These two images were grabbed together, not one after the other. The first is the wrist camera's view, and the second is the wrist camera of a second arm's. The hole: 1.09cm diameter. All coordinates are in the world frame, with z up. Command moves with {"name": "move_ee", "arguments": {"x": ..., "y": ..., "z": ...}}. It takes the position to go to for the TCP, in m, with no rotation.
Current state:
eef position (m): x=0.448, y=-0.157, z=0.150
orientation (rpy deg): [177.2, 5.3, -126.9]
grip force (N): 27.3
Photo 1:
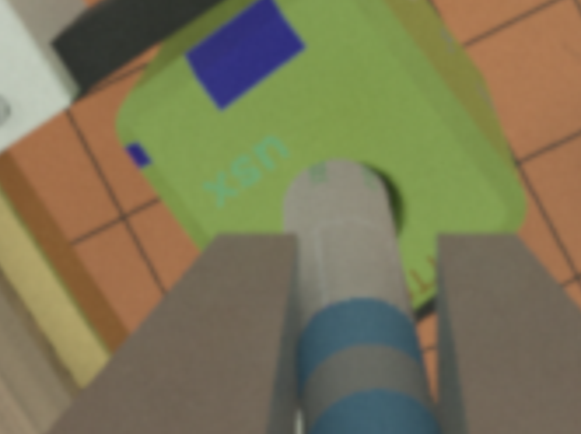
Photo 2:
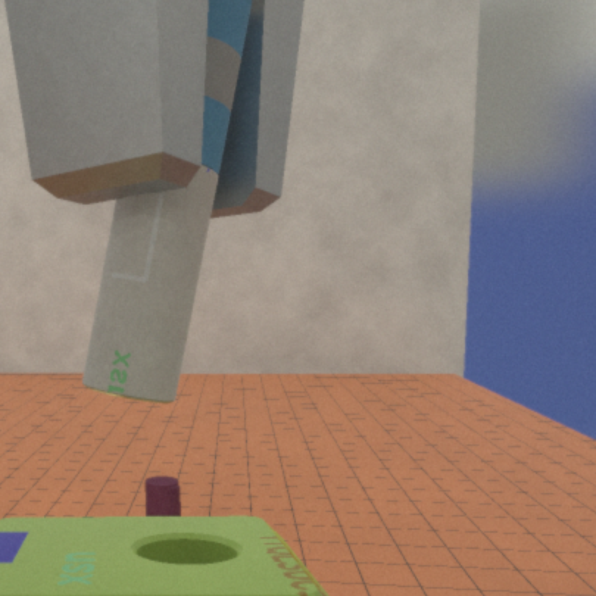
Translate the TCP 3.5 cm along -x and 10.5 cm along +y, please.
{"name": "move_ee", "arguments": {"x": 0.413, "y": -0.052, "z": 0.150}}
